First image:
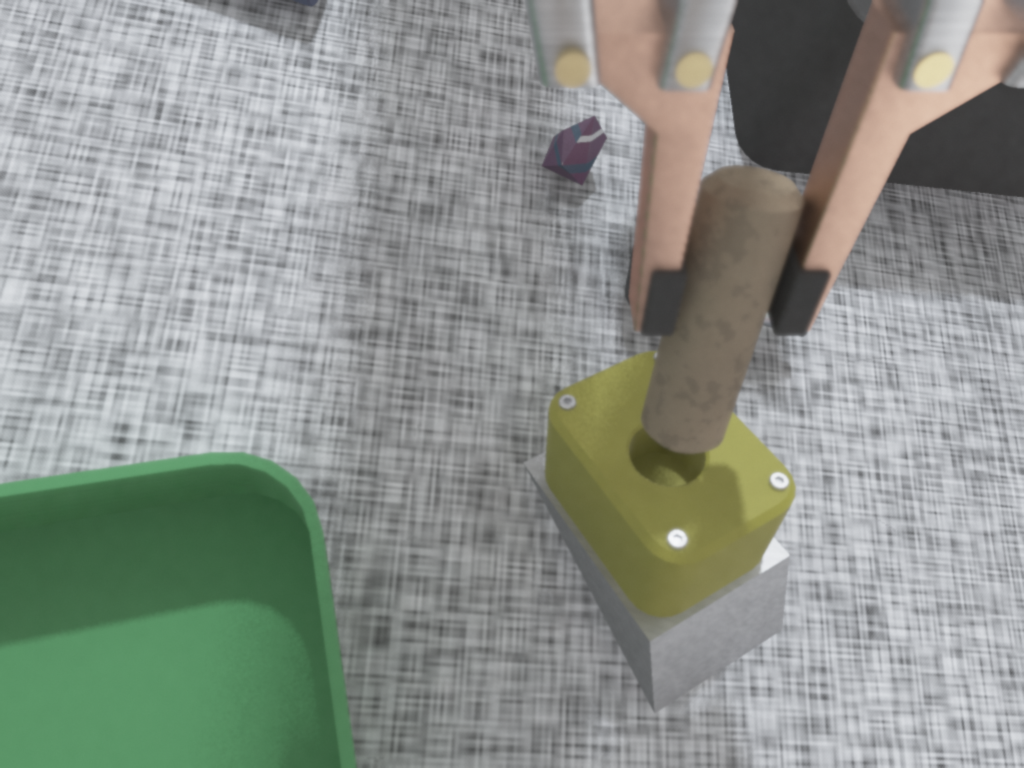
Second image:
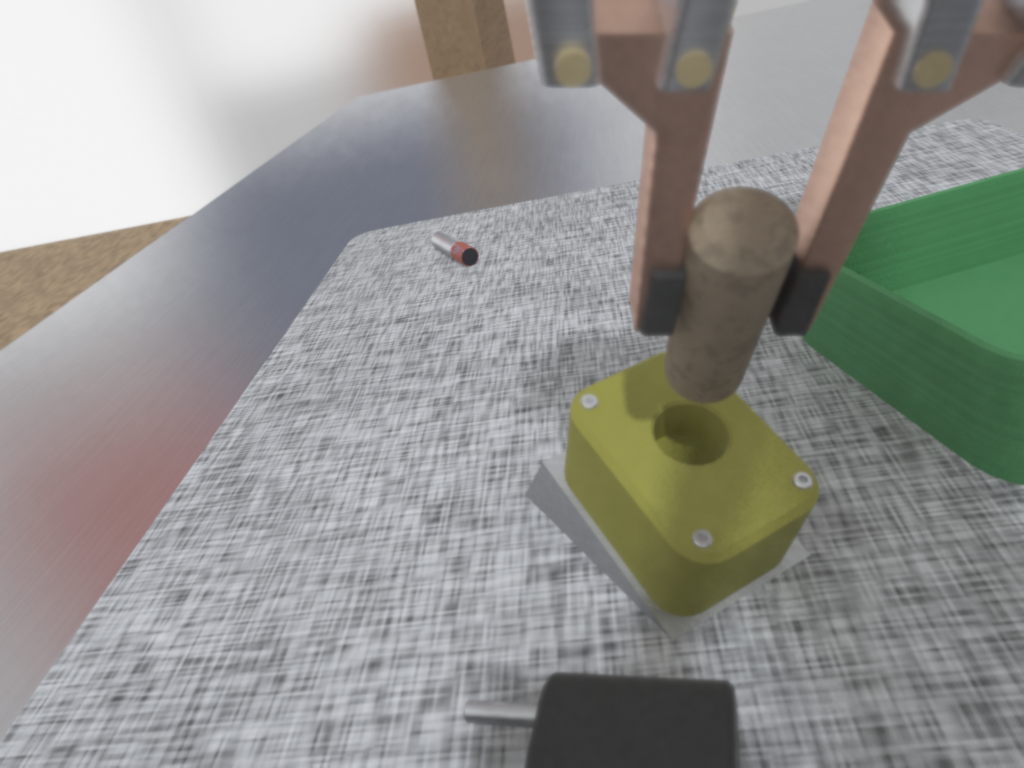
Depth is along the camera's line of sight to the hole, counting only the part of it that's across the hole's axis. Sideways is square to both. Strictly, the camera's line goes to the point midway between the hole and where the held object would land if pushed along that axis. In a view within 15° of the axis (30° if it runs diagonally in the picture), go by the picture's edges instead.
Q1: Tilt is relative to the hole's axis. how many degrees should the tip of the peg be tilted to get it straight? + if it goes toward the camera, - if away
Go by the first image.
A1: -15.9°

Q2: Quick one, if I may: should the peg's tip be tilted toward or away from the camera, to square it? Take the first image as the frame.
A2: Away

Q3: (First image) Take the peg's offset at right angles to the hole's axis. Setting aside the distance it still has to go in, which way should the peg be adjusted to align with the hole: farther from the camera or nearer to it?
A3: Farther

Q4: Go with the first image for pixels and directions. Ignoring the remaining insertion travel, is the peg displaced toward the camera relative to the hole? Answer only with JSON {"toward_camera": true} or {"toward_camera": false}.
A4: {"toward_camera": true}

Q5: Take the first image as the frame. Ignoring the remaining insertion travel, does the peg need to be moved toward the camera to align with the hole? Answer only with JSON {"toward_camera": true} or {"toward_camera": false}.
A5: {"toward_camera": false}

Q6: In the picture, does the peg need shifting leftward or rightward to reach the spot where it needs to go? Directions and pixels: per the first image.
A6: It needs shifting leftward.

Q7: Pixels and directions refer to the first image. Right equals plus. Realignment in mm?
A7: -1 mm

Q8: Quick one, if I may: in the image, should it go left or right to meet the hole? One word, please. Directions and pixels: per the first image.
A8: left
